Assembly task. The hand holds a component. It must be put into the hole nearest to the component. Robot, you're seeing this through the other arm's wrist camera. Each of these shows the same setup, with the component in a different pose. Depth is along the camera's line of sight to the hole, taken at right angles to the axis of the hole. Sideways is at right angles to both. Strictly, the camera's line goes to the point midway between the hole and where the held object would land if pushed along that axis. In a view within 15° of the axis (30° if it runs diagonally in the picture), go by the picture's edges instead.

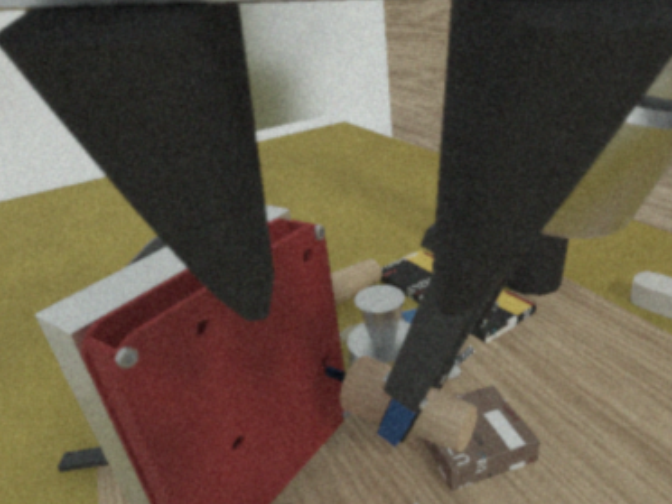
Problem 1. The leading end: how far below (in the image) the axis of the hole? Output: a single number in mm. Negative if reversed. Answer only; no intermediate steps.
4
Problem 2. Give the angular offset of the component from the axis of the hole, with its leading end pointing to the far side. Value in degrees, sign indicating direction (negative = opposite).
-2
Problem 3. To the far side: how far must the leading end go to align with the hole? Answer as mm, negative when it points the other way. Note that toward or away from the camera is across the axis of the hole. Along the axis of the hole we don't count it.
-3
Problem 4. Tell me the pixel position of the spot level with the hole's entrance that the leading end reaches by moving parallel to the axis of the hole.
(325, 369)

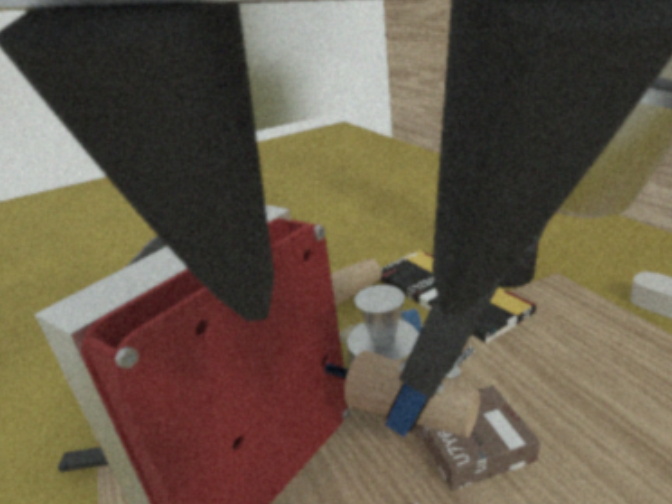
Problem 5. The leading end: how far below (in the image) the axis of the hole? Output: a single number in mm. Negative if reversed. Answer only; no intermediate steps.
3
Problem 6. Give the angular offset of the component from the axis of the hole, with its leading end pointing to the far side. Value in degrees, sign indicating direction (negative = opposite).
-5
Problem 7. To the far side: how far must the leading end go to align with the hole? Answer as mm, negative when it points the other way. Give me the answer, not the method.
-2
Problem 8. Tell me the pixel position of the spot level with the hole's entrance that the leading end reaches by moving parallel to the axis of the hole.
(326, 367)
